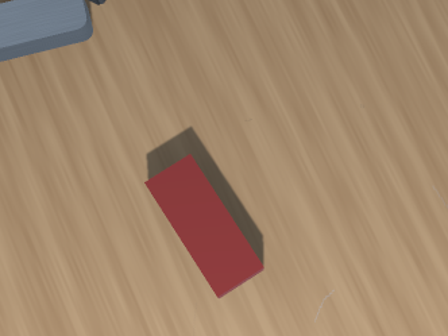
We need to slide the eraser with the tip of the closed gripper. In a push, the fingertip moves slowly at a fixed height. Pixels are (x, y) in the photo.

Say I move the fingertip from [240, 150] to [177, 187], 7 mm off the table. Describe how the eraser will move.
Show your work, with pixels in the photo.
In the photo, it goes mostly left.
The center of mass is at [204, 226].
The push's line passes above the center of mass.
Pushing left, above the center of mass, turns it counterclockwise.
Answer: It slides, and turns counterclockwise by about 35° (seen from above).
